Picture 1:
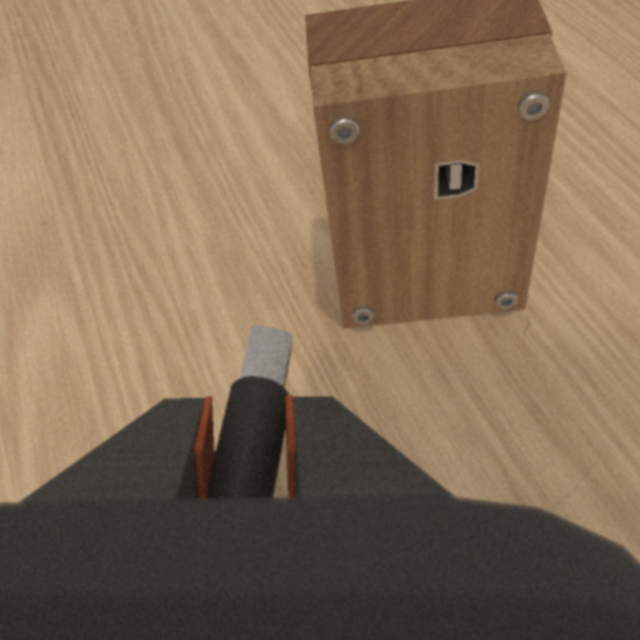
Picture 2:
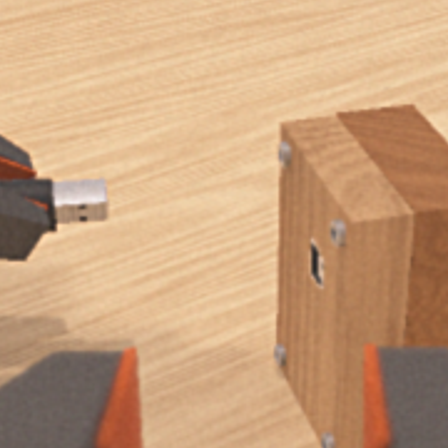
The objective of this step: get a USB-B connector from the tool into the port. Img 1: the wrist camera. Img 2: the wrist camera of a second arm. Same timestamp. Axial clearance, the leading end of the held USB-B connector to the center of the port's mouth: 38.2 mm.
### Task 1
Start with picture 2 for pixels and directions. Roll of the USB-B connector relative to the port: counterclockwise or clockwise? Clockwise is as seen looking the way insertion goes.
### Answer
clockwise
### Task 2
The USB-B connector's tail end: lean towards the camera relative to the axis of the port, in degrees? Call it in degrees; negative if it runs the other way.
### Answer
-10
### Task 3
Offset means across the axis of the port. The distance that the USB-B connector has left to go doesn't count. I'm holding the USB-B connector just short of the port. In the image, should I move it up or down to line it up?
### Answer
down
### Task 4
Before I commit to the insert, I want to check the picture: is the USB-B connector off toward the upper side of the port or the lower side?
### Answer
It's off toward the upper side in the picture.
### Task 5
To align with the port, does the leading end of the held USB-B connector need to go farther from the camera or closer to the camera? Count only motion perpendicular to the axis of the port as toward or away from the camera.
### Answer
closer
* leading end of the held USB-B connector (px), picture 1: (272, 339)
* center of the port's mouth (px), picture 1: (456, 179)
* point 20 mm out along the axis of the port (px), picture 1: (472, 247)
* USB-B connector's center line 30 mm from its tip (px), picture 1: (241, 490)
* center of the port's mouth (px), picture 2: (317, 265)
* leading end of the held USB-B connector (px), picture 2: (107, 201)
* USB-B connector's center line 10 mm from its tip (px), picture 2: (63, 204)
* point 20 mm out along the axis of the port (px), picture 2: (228, 279)
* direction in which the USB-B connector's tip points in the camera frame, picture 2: [0.99, -0.08, 0.15]
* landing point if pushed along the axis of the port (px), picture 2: (264, 180)
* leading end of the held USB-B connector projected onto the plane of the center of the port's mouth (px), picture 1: (271, 199)
